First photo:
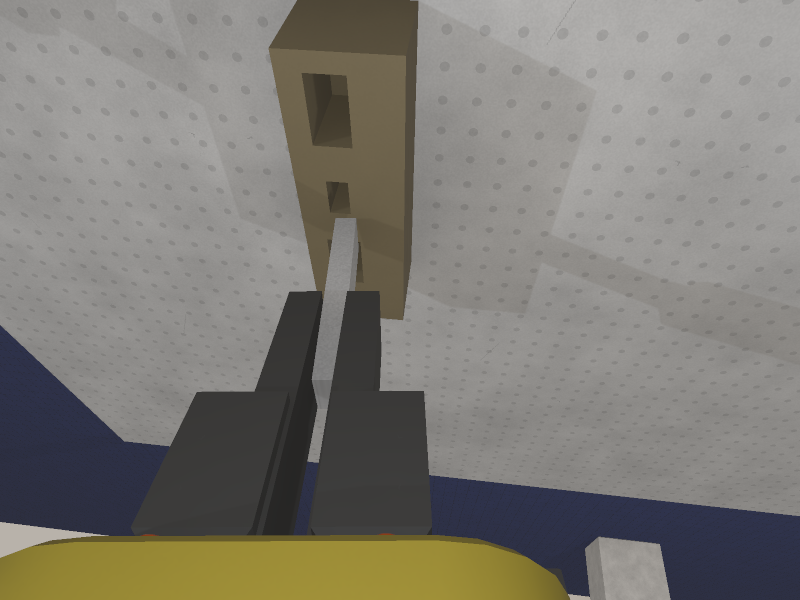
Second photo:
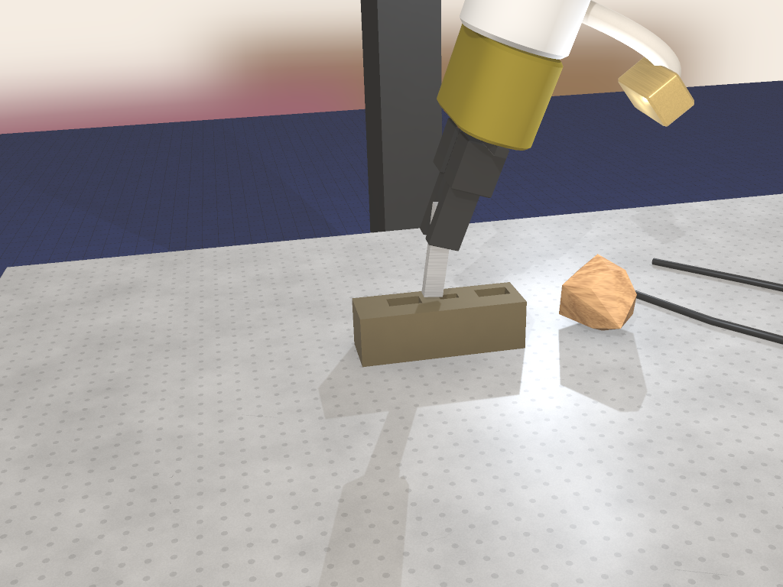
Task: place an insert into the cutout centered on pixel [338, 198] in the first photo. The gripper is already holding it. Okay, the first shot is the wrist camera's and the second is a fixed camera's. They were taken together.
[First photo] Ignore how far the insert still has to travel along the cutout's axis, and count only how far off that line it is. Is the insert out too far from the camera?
Yes
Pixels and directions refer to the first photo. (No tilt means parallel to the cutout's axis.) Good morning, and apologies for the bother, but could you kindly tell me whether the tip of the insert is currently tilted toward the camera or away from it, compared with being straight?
Away
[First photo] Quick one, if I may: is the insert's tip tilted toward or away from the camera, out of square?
Away
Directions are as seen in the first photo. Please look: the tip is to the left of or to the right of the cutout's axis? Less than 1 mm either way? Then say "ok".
right
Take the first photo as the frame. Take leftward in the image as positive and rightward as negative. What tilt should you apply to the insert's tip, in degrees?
-5°
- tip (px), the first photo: (347, 233)
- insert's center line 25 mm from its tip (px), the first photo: (341, 280)
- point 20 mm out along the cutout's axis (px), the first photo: (326, 238)
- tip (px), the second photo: (432, 294)
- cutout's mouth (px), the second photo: (448, 296)
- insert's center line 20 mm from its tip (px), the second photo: (435, 269)
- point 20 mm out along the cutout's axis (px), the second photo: (448, 270)
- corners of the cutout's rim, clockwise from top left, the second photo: (437, 295), (456, 293), (459, 297), (440, 299)
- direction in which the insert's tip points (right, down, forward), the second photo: [-0.09, 0.88, 0.47]
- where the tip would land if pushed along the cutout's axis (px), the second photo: (432, 299)
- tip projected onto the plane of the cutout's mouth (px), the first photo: (349, 225)
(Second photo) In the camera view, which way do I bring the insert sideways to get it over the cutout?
To the right
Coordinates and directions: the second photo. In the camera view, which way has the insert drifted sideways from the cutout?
To the left
